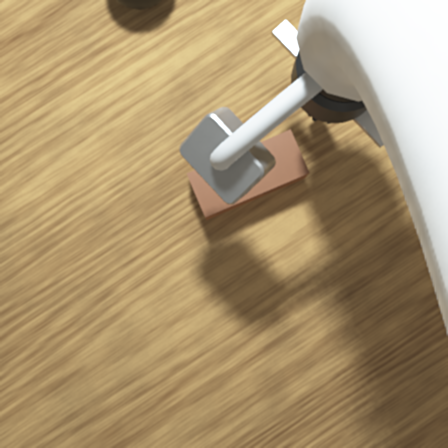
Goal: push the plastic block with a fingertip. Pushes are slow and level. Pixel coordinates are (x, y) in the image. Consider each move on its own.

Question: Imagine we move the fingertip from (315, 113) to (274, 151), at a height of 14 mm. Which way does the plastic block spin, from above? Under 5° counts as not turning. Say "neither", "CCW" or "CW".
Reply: neither

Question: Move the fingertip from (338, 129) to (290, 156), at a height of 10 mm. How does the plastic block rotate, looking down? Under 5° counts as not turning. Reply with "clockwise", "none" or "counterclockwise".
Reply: none

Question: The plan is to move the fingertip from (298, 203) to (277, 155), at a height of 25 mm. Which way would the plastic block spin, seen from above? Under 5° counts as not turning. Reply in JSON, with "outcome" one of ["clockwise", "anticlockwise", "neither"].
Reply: {"outcome": "anticlockwise"}

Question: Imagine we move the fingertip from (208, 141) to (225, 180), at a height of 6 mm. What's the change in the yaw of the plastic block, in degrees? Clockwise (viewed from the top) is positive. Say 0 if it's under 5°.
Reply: -21

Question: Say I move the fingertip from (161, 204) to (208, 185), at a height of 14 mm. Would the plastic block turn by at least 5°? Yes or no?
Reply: No

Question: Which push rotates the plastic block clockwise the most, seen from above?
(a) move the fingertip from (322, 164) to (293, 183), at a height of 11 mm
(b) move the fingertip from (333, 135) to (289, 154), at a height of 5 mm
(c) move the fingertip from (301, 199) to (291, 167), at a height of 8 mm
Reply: (a)

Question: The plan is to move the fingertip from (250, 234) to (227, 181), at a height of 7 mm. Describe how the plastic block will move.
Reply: It slides, and turns clockwise by about 30° (seen from above).

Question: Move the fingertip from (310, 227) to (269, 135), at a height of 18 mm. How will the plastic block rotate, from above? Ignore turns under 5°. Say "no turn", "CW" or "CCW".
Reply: CCW

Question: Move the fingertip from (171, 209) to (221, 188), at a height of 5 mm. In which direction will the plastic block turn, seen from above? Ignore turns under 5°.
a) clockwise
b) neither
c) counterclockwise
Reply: b

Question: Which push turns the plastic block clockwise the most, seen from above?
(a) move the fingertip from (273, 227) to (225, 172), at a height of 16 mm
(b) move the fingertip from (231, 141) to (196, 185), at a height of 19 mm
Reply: (a)
